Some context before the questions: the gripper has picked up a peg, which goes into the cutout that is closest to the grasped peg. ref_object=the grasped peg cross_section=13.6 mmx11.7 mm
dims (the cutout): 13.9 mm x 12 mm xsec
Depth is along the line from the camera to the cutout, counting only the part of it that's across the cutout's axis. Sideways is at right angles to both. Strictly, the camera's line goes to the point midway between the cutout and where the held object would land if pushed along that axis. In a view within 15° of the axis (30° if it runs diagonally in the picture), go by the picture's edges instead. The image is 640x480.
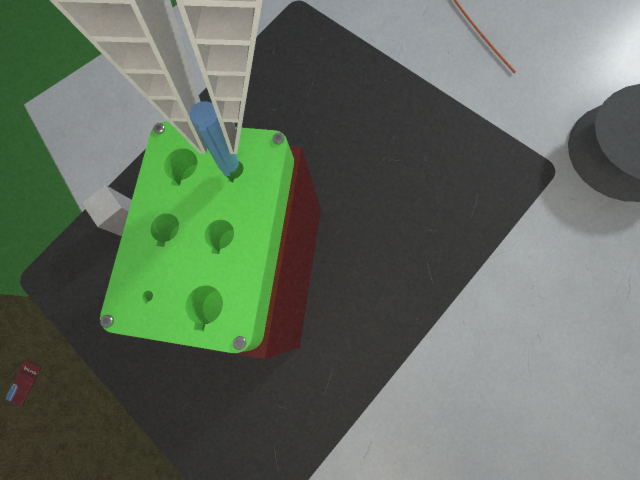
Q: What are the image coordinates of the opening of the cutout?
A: [233, 169]
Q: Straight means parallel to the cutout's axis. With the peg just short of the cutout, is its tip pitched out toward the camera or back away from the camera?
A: Back away from the camera
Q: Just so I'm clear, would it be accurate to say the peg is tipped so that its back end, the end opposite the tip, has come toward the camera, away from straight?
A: Yes
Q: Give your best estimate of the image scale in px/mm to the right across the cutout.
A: 1.7
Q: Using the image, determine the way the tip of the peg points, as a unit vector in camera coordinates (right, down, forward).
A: [-0.04, 0.22, 0.97]
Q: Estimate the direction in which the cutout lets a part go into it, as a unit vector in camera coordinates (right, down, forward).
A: [0.10, 0.23, 0.97]
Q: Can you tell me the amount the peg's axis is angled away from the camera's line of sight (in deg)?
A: 27
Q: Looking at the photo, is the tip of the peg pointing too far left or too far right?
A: It's pointing too far left.
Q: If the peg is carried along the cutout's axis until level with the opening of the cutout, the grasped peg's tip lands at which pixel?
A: [233, 169]
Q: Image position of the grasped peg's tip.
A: [228, 162]
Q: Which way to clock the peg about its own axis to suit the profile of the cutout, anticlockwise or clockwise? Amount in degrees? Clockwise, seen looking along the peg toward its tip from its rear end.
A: 9° clockwise
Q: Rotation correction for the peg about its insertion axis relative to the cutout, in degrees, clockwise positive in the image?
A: +9
